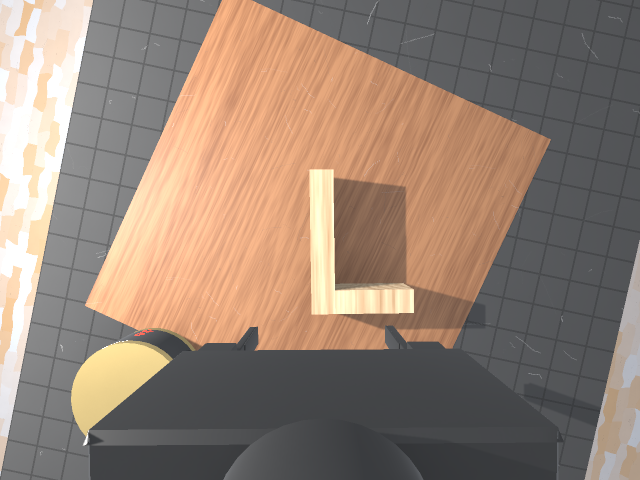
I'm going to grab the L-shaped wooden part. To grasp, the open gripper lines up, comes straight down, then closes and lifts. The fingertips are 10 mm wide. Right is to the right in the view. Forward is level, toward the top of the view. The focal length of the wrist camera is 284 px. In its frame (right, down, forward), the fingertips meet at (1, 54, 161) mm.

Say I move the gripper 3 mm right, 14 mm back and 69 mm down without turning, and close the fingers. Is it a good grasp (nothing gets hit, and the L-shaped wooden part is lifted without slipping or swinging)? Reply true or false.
false
